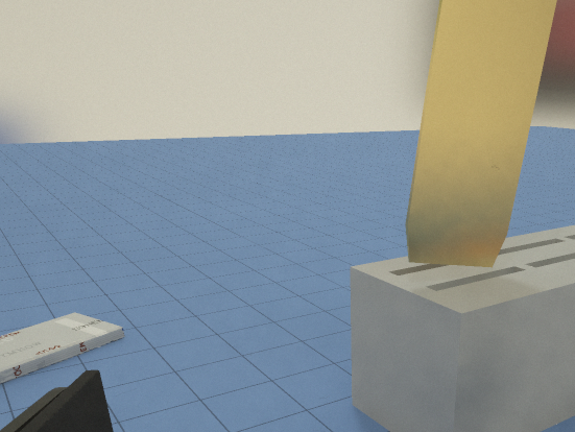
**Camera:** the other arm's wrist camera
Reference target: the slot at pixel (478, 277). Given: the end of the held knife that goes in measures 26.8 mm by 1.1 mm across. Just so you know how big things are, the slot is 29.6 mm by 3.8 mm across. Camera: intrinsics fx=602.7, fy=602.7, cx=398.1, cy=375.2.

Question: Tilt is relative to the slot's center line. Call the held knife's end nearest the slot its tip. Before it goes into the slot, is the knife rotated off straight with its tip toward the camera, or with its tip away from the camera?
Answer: It's rotated with its tip toward the camera.
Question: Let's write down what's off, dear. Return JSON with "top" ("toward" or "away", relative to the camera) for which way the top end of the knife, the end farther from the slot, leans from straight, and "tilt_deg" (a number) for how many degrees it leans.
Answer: {"top": "away", "tilt_deg": 6}
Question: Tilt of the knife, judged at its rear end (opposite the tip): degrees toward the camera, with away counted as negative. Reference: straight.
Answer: -6°
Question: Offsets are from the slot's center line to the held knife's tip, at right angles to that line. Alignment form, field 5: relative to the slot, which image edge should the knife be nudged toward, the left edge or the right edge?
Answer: Right edge
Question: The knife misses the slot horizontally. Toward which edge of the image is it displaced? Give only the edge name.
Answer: left
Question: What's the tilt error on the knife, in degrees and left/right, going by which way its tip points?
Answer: 7° left
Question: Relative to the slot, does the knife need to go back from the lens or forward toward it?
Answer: Back from the lens, 3.6 mm.
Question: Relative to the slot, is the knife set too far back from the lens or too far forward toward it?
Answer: Too far forward toward the lens, 3.6 mm.
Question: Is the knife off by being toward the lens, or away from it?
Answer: Toward the lens, 3.6 mm.
